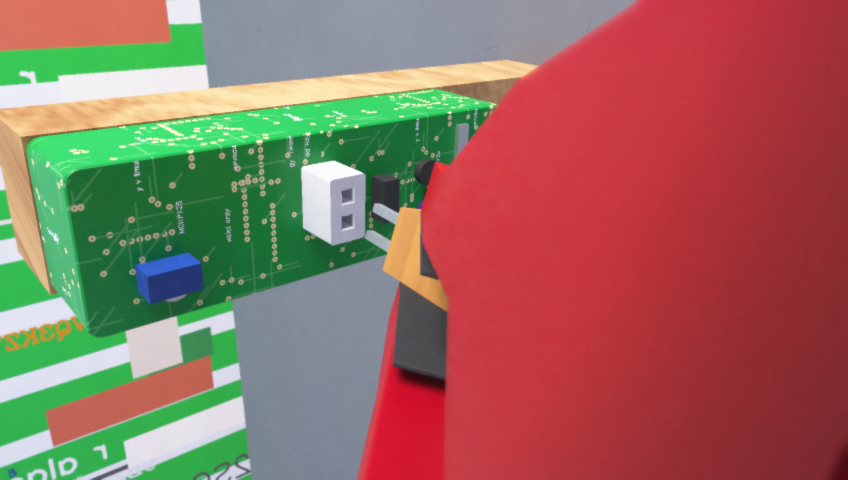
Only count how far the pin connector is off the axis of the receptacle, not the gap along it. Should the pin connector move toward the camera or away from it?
away
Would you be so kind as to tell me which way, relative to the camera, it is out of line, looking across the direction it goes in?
Toward the camera
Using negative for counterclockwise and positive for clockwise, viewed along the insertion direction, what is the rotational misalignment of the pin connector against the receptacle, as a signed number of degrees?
+16°
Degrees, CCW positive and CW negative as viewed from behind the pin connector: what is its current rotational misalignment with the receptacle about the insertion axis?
-16°
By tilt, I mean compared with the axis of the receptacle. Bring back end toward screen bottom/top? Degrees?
Toward screen top, 3°
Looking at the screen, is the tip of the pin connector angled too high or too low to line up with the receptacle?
Too high
